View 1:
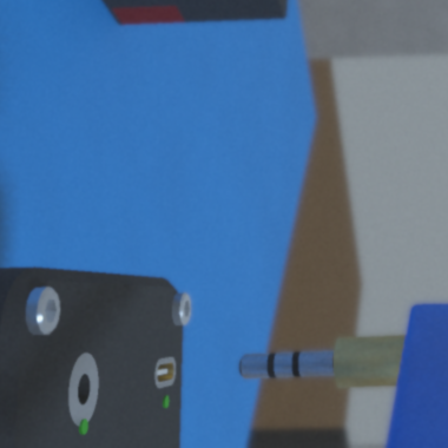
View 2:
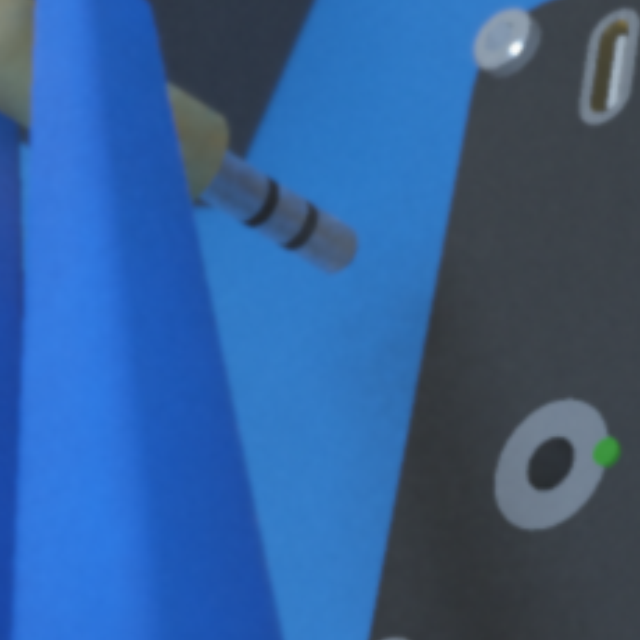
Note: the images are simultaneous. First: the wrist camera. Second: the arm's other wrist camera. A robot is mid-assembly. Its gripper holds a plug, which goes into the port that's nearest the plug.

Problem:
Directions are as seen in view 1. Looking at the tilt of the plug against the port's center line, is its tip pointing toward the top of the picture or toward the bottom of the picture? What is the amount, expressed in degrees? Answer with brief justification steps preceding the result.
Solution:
Tip at [241, 366]
20 mm back along its center line: [381, 360]
If it were straight, that would be at [382, 363]
The difference has a component of 2.9 px toward the top of the picture
At about 7.38 px/mm, that's 2.9 / 7.38 = 0.4 mm
Its back end leans asin(0.4 / 20) = 1° that way, so its tip points toward the bottom of the picture
Answer: 1° down
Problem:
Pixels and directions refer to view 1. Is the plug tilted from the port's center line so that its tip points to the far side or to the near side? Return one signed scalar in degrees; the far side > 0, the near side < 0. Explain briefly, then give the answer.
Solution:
If it were straight, the plug would be seen about 76° from end-on
It's seen about 72° from end-on
Its back end leans 76 - 72 = 4° to the near side, so its tip points to the far side
Answer: 4
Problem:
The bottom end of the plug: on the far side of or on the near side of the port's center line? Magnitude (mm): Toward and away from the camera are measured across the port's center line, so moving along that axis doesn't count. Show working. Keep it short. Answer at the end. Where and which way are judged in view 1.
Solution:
View 1: tip at [241, 366], port at [83, 389]
View 2: tip at [344, 253], port at [550, 464]
Let g be the gap along the axis, d the offset away from view 1's camera, and s the offset downward in view 1
s ≈ -2.7 mm
In view 1 it looks 20.7 mm out along the axis: 0.92 g + 0.39 d = 20.7
In view 2 it looks -3.6 mm across the axis (down is positive): -0.86 d - 0.51 s = -3.6
Solving: g = 20.0 mm, d = 5.8 mm
Answer: 5.8 mm to the far side
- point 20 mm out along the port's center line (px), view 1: [229, 386]
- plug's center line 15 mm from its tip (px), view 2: [178, 153]
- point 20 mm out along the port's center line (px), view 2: [353, 325]
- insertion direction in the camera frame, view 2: [0.73, 0.54, 0.42]
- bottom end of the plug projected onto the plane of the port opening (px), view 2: [536, 391]
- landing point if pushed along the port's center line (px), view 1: [101, 369]
